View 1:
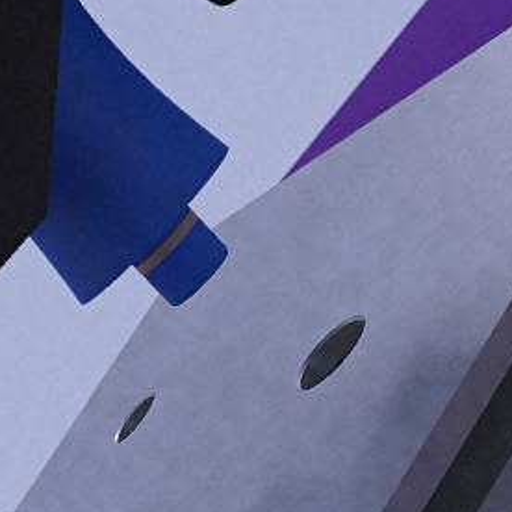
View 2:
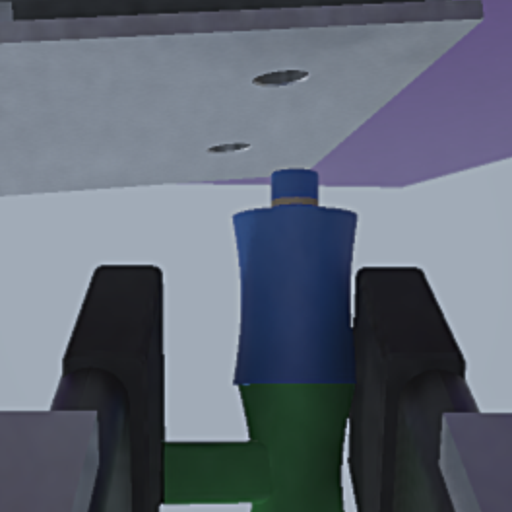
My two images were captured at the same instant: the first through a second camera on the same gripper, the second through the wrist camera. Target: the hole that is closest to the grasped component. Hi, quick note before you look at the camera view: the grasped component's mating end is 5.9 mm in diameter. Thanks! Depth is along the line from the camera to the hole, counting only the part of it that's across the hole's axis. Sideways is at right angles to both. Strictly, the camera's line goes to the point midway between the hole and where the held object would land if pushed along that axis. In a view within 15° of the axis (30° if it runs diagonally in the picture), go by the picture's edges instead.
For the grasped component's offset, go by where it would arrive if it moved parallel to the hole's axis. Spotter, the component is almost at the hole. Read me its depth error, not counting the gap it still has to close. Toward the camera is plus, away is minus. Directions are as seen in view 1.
-2 mm

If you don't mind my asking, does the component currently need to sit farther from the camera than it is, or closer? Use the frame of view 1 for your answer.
closer

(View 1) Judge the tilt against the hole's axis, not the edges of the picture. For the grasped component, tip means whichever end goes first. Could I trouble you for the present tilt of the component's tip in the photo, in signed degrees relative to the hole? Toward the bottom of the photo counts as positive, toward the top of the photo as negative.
+5°

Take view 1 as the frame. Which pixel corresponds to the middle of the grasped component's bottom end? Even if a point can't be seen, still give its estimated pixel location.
[201, 279]

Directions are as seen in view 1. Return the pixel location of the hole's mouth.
[329, 353]

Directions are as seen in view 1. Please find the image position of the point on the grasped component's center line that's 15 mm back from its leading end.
[59, 130]

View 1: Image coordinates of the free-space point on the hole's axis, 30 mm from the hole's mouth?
[21, 86]

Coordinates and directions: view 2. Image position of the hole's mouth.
[281, 78]

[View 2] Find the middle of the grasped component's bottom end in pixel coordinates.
[294, 173]

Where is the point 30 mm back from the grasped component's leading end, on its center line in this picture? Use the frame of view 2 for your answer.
[296, 421]

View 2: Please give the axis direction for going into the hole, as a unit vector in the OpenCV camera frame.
[-0.10, -0.99, 0.09]

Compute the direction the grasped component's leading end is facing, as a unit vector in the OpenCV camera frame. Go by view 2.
[0.00, -0.99, 0.12]

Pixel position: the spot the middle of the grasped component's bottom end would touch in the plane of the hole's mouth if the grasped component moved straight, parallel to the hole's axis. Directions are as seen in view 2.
[284, 83]

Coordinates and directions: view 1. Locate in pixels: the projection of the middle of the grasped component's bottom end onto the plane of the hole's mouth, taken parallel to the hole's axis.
[305, 368]

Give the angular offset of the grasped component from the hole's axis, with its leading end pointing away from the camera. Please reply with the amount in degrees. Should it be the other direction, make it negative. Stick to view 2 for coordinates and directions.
2

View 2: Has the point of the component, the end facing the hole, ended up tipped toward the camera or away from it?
Away from it
